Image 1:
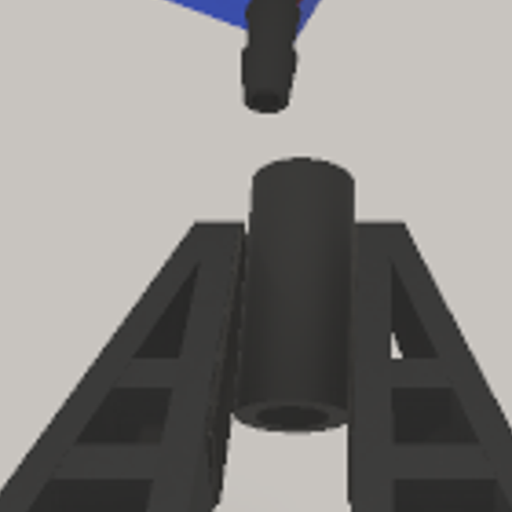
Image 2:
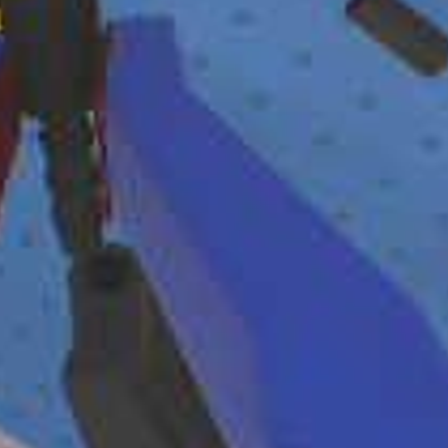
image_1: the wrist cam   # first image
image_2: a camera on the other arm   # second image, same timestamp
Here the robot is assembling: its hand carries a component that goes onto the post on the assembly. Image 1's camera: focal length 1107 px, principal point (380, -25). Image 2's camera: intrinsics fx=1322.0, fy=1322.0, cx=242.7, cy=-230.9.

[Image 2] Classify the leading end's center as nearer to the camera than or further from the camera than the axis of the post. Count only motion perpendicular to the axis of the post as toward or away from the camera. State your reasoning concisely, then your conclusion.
Image 2: leading end at (107, 272), post at (81, 243)
Image 1: leading end at (303, 180), post at (265, 100)
Let g be the gap along the axis, d the offset away from image 2's camera, and s the offset to the right in image 2
s ≈ 3.1 mm
In image 2 it looks 4.8 mm out along the axis: 0.68 g - 0.74 d + 0.01 s = 4.8
In image 1 it looks 5.1 mm across the axis (right is positive): 0.99 d + 0.12 s = 5.1
Solving: g = 12.2 mm, d = 4.8 mm
Final answer: Further

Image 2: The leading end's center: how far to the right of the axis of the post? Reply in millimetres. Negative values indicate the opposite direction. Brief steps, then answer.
Leading end at (107, 272), post at (81, 243)
Gap along the axis ≈ 12.2 mm
Pushed straight on, it lands at (99, 214)
Its miss has a component of 21.6 px to the right
Scale that way ≈ 7.03 px/mm
Offset = 21.6 / 7.03 = 3.1 mm
Final answer: 3.1

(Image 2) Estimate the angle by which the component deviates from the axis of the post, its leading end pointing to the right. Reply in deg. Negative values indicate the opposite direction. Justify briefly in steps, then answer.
Leading end at (107, 272)
10 mm back along its center line: (108, 317)
If it were straight, that would be at (113, 317)
The difference has a component of 4.3 px to the left
At about 6.58 px/mm, that's 4.3 / 6.58 = 0.7 mm
Its back end leans asin(0.7 / 10) = 4° that way, so its leading end points to the right
Final answer: 4

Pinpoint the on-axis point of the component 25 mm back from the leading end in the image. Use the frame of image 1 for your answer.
(293, 404)

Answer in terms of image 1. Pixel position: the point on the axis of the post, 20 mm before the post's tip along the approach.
(253, 249)

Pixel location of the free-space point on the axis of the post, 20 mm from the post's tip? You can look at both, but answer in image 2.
(95, 337)

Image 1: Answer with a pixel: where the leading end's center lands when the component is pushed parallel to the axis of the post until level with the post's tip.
(308, 92)

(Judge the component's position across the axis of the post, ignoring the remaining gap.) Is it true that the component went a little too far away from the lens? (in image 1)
No
